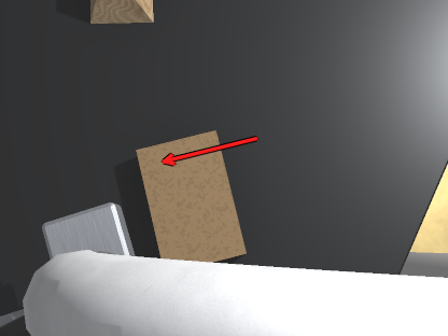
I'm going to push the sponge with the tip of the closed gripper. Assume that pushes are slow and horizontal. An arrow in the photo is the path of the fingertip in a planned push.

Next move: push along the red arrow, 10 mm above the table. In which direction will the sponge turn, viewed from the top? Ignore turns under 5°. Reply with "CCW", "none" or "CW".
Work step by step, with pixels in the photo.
The push goes from (256, 138) to (164, 161).
In the photo, it goes mostly left.
The center of mass is at (192, 202).
The push's line passes above the center of mass.
Pushing left, above the center of mass, turns it counterclockwise.
Answer: CCW
